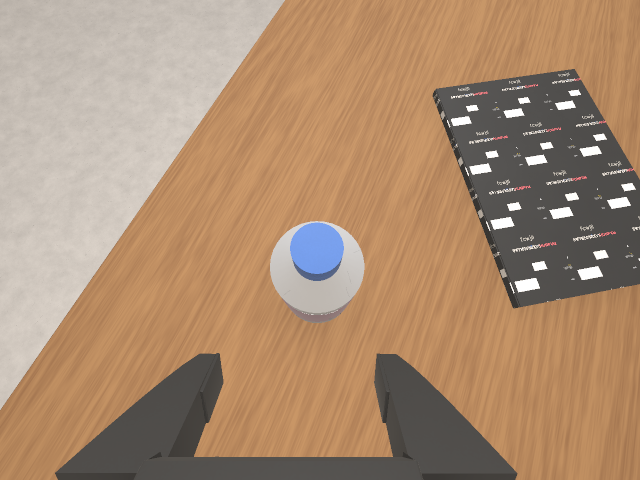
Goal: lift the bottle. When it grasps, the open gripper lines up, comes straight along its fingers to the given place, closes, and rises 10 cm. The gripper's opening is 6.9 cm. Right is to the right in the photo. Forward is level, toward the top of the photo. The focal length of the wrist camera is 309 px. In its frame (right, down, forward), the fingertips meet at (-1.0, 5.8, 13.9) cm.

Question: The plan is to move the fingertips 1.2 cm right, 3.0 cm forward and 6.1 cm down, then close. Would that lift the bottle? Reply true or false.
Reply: false
